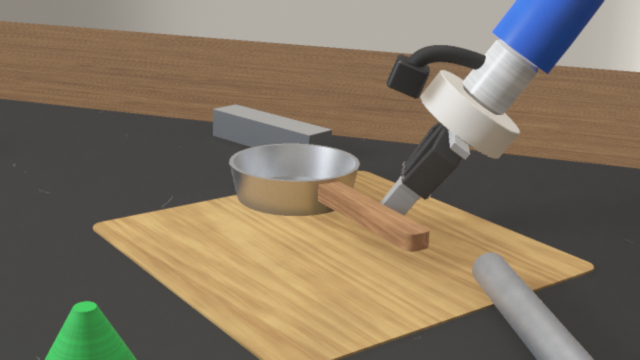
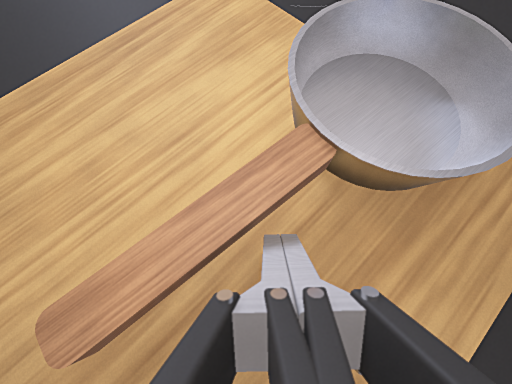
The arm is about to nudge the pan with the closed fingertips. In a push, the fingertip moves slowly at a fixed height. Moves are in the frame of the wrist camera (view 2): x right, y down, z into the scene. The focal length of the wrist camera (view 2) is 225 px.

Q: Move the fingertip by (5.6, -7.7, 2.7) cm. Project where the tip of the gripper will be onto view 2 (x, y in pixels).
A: (367, 115)

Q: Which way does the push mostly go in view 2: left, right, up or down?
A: up

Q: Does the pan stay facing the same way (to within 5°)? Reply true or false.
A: true
